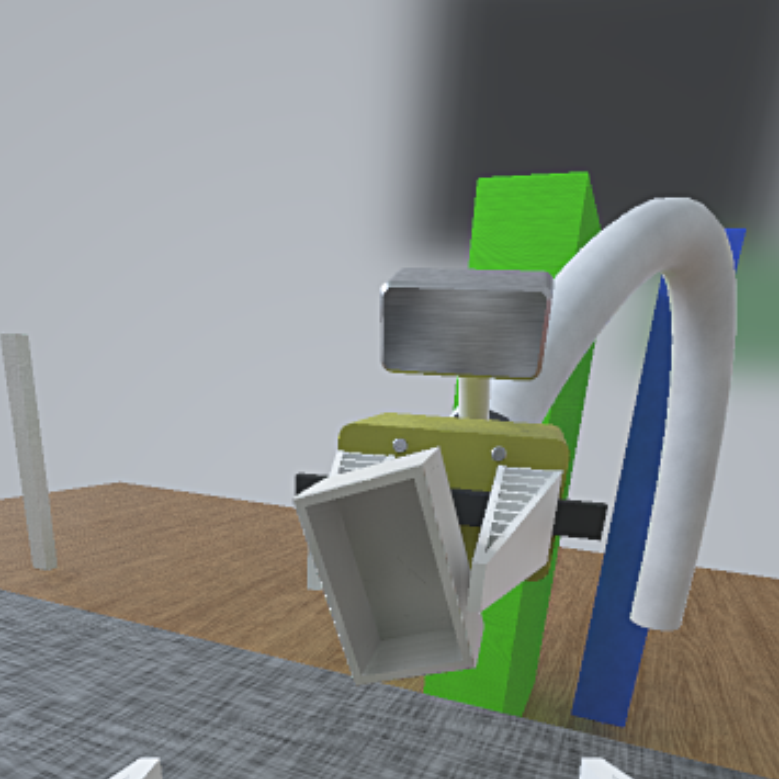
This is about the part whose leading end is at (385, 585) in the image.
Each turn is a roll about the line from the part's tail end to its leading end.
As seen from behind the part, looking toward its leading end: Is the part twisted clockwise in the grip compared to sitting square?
yes
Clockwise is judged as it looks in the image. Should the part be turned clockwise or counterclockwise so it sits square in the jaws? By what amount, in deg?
clockwise, 20°
